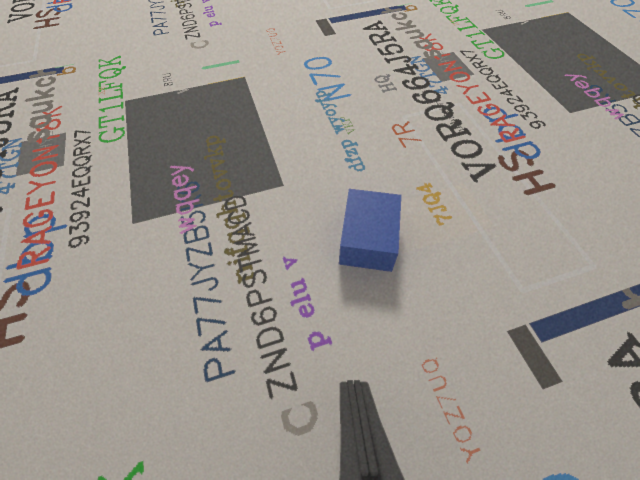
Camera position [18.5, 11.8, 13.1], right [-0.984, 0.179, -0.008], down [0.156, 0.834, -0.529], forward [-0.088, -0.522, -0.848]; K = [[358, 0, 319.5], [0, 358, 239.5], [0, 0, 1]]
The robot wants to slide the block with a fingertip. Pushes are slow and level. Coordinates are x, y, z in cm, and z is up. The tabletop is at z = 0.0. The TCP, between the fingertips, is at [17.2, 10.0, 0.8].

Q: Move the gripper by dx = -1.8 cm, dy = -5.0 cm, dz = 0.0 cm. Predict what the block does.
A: It slides along with almost no turn.

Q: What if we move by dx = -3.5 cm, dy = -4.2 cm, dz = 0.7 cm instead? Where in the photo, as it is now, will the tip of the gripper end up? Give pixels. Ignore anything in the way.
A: [420, 251]
